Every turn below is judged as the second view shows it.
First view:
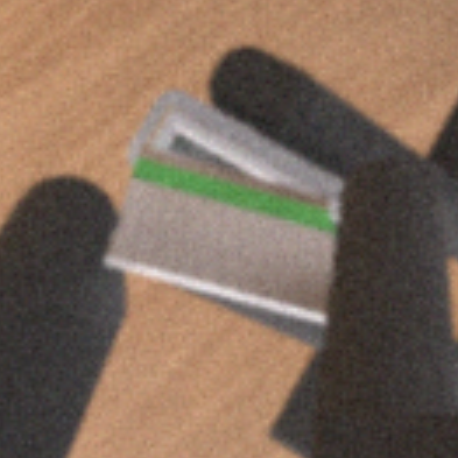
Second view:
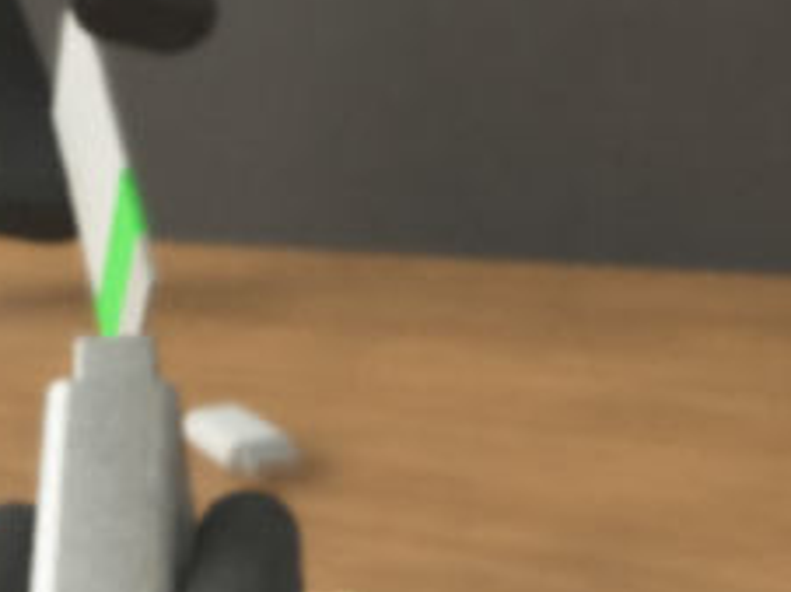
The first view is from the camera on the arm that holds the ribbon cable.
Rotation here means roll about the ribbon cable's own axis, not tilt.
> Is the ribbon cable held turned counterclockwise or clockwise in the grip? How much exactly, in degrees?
counterclockwise, 21°
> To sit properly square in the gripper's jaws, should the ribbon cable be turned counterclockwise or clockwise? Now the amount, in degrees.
clockwise, 21°
